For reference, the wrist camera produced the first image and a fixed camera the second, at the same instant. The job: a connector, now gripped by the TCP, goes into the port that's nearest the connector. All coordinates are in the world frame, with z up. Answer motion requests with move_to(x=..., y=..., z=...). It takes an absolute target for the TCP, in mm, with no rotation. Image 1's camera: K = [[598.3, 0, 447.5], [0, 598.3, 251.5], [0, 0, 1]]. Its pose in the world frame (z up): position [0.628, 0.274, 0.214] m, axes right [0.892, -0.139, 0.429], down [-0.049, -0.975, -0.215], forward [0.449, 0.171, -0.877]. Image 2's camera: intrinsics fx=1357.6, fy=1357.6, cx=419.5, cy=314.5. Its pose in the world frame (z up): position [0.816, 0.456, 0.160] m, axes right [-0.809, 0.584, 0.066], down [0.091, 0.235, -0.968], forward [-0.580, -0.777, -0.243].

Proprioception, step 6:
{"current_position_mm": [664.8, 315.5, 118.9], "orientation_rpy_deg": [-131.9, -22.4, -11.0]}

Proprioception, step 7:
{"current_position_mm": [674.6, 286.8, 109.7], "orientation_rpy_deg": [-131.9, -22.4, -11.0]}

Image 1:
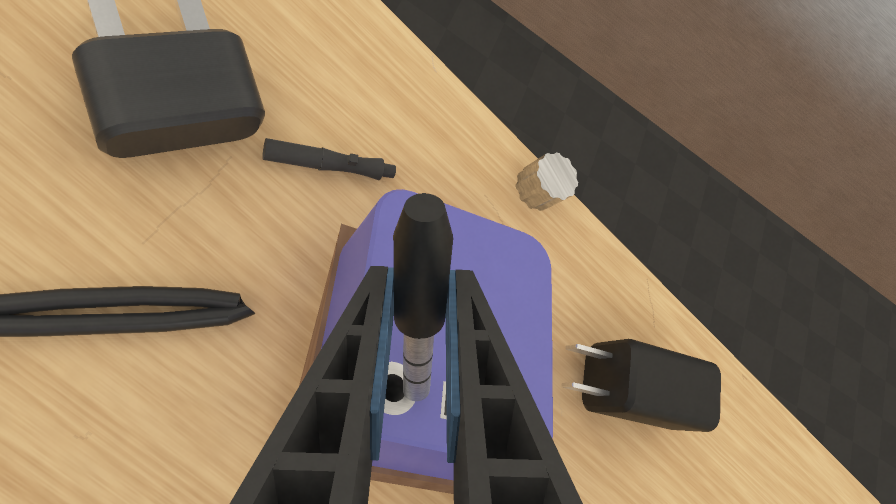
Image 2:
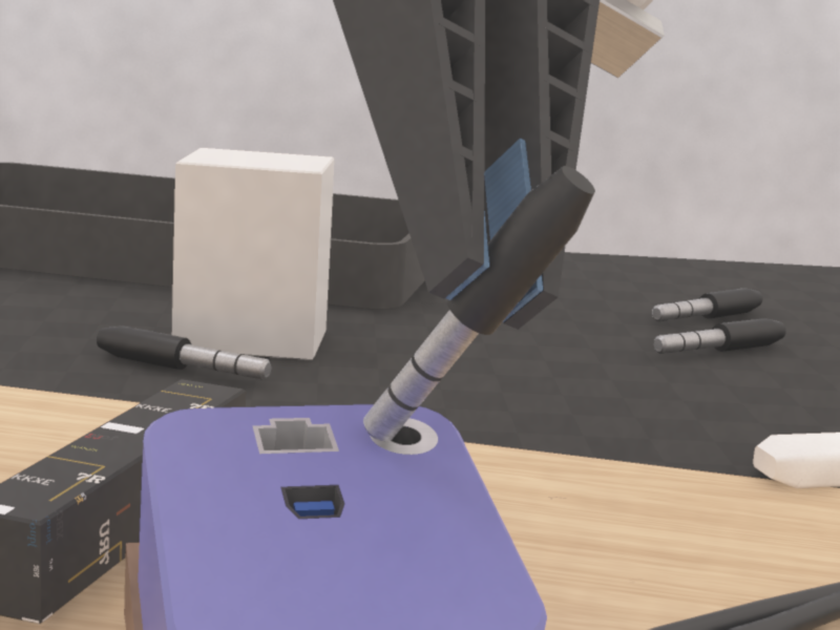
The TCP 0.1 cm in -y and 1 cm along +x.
move_to(x=684.6, y=285.8, z=109.7)

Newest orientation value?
[-131.9, -22.4, -11.0]

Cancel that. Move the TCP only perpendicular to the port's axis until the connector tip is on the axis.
move_to(x=669.5, y=288.5, z=109.7)
